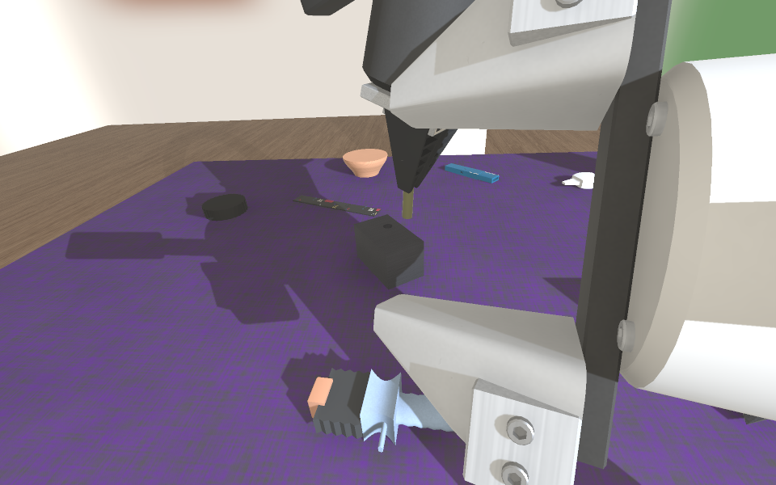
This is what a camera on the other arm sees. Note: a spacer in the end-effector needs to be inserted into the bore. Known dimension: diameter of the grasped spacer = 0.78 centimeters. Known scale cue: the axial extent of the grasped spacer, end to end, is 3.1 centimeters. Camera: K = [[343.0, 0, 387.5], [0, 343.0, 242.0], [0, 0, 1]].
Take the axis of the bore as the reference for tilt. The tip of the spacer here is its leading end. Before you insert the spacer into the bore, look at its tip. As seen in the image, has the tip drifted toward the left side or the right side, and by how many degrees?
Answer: The left side, 4 degrees

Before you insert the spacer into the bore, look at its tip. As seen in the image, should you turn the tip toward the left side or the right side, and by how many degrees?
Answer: The right side, 4 degrees

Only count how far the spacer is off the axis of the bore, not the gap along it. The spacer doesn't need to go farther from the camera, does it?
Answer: Yes, it does.

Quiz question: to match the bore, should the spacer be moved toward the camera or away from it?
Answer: Away from it

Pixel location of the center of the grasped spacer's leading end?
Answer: [407, 216]

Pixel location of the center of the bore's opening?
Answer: [387, 226]

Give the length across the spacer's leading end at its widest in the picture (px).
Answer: 10 px

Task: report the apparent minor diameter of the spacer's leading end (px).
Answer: 5 px

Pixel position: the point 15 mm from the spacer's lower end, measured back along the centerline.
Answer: [408, 198]

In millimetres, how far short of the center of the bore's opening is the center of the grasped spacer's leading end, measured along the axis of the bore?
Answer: 16.1 mm

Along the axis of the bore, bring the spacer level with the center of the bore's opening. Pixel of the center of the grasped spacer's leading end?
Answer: [407, 234]
